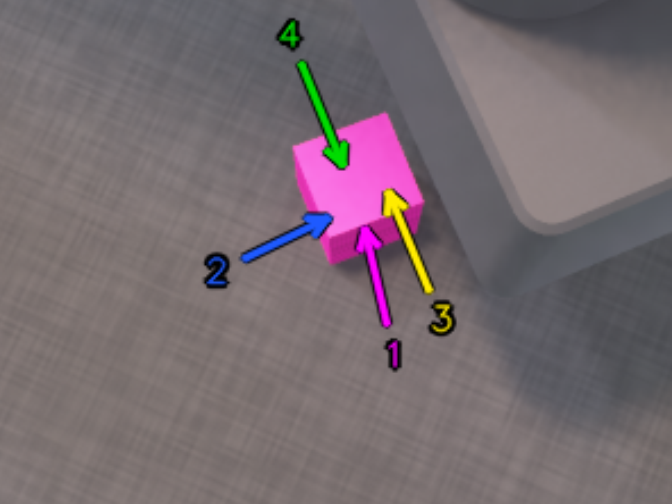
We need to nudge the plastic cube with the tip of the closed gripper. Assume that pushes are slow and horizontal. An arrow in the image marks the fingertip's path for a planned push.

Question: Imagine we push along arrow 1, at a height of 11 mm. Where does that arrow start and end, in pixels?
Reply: From (386, 323) to (364, 229)

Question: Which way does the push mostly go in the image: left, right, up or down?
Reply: up

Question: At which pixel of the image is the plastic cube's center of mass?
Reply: (357, 192)

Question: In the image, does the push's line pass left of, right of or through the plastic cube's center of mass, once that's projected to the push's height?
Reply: Through it

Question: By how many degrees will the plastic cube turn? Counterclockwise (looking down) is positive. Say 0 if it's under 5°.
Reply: 0
